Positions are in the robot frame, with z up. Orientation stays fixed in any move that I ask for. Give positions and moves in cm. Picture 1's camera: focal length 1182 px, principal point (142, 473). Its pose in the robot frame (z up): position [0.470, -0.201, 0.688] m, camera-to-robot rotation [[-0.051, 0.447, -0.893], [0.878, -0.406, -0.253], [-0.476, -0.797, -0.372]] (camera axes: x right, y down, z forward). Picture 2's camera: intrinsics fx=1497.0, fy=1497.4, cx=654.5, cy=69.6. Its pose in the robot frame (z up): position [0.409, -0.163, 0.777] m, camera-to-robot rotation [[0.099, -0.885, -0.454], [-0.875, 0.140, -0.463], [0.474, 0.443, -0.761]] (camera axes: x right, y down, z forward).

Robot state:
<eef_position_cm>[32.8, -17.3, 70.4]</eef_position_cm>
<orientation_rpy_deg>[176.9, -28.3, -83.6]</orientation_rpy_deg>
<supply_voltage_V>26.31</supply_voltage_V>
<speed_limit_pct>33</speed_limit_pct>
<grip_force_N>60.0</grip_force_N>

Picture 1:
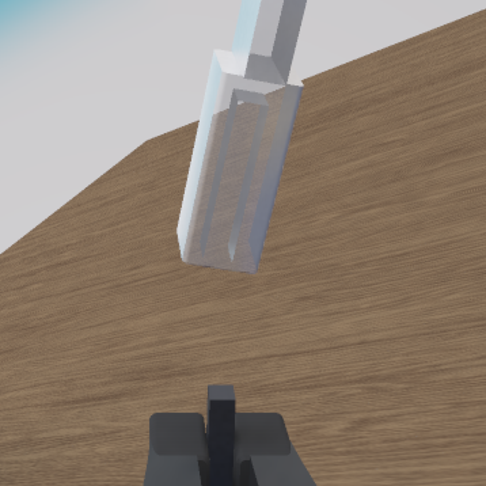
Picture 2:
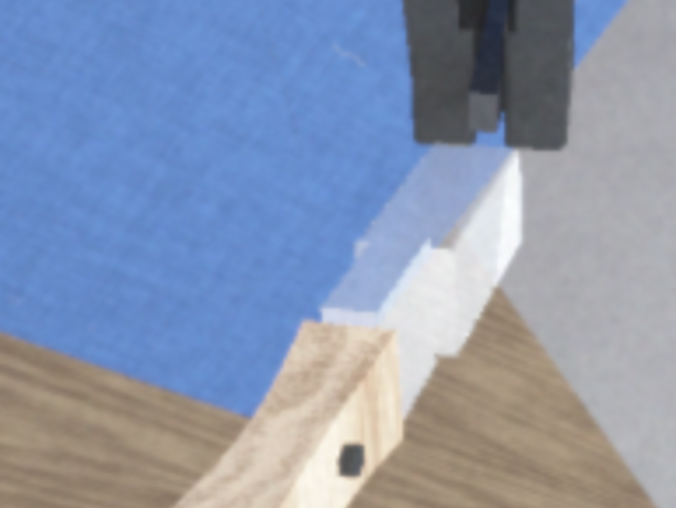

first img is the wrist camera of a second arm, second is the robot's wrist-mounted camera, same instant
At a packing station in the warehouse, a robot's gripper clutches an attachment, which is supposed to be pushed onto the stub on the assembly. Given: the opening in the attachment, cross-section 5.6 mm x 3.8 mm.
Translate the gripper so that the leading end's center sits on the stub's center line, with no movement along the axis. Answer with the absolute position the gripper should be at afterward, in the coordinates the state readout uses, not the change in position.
[32.7, -17.2, 70.3]
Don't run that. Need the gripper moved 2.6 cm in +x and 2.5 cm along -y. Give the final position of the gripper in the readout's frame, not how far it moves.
[35.4, -19.8, 70.4]
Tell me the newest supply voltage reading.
26.31 V
